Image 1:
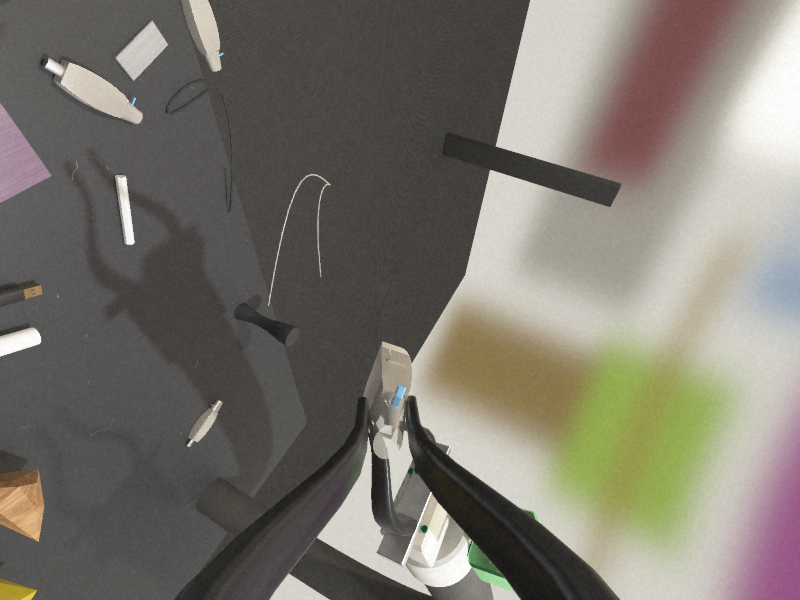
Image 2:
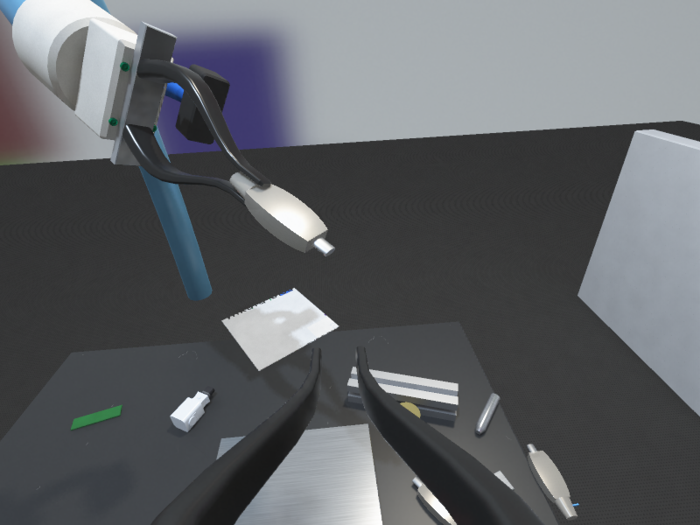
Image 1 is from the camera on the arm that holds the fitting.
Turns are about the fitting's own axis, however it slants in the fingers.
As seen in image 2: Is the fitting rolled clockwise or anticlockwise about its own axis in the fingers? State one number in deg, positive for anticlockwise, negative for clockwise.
21
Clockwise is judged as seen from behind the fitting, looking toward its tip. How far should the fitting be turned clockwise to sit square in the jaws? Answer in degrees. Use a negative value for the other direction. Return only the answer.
-21
